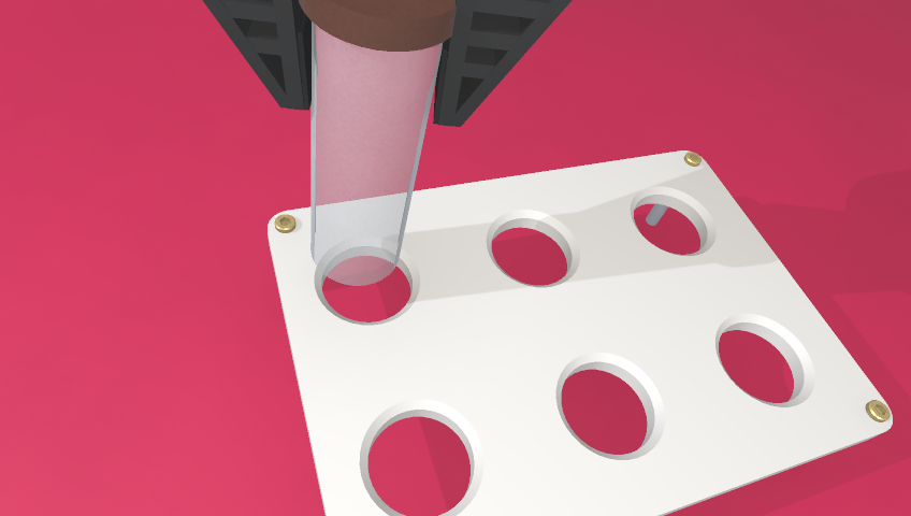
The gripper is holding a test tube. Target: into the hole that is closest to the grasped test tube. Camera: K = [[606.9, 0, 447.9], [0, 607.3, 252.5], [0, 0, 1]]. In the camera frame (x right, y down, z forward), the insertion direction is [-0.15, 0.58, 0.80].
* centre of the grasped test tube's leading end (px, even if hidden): (355, 250)
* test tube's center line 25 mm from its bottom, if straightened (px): (358, 189)
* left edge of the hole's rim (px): (321, 276)
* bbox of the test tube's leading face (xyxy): [315, 219, 394, 283]
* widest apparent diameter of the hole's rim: 92 px
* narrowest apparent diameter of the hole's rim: 76 px
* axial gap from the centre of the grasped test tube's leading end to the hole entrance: 11.0 mm
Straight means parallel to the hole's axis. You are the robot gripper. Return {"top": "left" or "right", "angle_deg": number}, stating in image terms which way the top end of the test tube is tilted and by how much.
{"top": "right", "angle_deg": 2}
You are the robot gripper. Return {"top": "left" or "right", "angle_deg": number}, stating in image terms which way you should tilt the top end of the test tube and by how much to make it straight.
{"top": "left", "angle_deg": 2}
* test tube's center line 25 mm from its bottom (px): (362, 189)
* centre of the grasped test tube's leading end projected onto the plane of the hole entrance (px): (354, 273)
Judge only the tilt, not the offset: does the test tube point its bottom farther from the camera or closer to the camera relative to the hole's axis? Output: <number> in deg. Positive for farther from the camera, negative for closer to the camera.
0
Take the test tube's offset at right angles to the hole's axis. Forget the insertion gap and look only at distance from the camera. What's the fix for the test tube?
Move it toward the camera.
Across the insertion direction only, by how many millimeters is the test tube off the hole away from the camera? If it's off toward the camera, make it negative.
+1.7 mm
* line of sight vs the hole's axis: 33°
